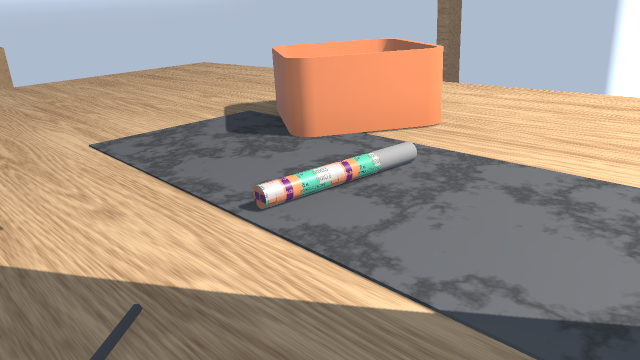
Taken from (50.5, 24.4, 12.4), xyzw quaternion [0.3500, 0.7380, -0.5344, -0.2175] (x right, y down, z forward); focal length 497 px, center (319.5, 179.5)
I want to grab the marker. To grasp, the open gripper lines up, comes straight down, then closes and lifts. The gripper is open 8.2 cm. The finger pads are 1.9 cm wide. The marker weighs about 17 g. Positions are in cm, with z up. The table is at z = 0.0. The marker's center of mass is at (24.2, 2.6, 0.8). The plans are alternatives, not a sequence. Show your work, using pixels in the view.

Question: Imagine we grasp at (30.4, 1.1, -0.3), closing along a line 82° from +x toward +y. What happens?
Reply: Open fingertips: (235, 194) and (306, 226)
Their height above the table: -0.3 cm
Way in: a finger hits the table at (223, 193).
Answer: A finger hits the table on the way in.

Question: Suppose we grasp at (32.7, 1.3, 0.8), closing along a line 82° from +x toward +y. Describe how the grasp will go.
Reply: Open fingertips: (209, 189) and (279, 223)
Their height above the table: 0.8 cm
Way in: clear.
Between the pads: nothing. They close 0.5 cm to the side of it.
Answer: The fingers miss it, and close on air.

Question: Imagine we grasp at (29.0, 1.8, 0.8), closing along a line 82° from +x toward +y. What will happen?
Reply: Open fingertips: (254, 176) and (328, 205)
Their height above the table: 0.8 cm
Way in: clear.
The fingers overlap it by 0.8 cm from their tips.
Width at the pads: 1.6 cm
Once gripped, the pads press on it about 5° from head-on.
Weight: about 17 g
Center of mass: (343, 171), 4.9 cm horizontally from the middle of where it's gripped
The pads can hold that.
Answer: It's held firmly, and lifts cleanly.

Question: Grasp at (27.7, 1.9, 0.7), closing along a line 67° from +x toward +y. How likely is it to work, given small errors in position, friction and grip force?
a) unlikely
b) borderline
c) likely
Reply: Open fingertips: (280, 169) and (329, 204)
Their height above the table: 0.7 cm
Way in: clear.
The fingers overlap it by 0.9 cm from their tips.
Width at the pads: 1.9 cm
Once gripped, the pads press on it head-on.
Weight: about 17 g
Center of mass: (343, 171), 3.6 cm horizontally from the middle of where it's gripped
The pads can hold that.
Answer: c
